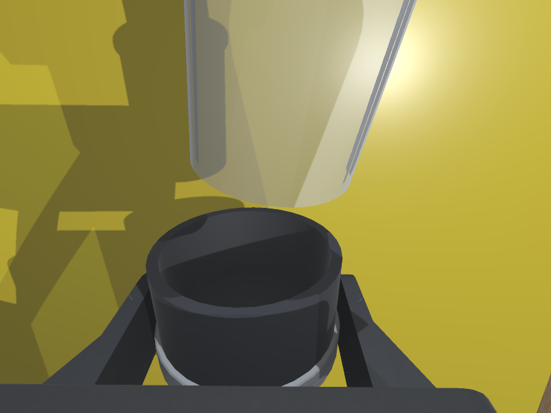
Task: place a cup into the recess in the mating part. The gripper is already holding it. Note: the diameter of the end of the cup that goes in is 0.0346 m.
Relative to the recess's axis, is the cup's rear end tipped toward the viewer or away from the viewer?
Toward

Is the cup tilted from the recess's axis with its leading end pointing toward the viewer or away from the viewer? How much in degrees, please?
Away, 10°

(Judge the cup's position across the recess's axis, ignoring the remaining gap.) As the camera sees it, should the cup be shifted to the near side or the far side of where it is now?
the far side

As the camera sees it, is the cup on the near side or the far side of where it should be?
the near side

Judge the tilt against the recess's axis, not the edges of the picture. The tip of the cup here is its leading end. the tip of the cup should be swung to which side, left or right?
right

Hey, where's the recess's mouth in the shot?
(246, 247)

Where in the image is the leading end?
(272, 161)

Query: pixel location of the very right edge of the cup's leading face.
(347, 169)

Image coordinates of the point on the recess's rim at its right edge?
(329, 245)

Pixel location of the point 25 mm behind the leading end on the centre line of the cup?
(292, 32)

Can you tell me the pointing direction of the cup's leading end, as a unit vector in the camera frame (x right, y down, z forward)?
[-0.15, 0.81, 0.57]

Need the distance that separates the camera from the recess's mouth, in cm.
8.6 cm

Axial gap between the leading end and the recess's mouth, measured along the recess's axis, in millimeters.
26.7 mm

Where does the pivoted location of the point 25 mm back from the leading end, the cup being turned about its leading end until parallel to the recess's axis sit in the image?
(272, 30)

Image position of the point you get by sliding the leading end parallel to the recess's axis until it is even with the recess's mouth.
(271, 262)
